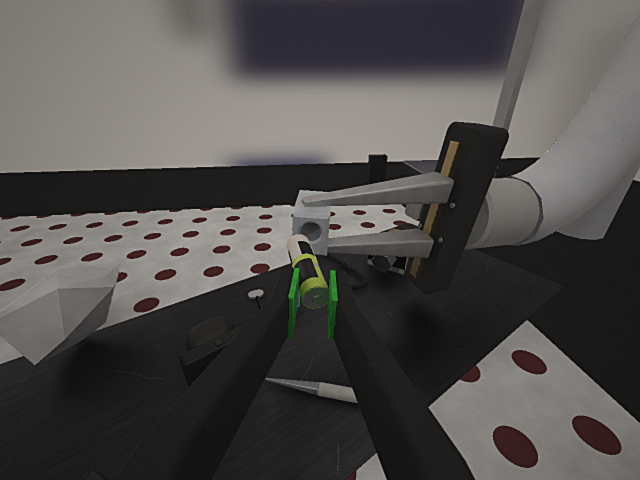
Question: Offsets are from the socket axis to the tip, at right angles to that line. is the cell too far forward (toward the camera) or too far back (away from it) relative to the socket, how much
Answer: too far forward, 6 mm

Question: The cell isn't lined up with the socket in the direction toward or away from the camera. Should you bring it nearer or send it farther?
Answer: Farther

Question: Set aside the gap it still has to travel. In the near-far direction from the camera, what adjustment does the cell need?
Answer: Move it farther from the camera.

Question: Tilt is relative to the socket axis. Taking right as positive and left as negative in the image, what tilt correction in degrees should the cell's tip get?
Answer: 17°

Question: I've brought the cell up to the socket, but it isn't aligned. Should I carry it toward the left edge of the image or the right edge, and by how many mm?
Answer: The right edge, 7 mm

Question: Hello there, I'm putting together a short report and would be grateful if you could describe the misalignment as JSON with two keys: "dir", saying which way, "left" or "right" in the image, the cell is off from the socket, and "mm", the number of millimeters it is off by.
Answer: {"dir": "left", "mm": 7}

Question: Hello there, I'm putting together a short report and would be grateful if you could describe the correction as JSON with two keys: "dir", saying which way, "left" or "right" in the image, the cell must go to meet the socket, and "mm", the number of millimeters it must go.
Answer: {"dir": "right", "mm": 7}
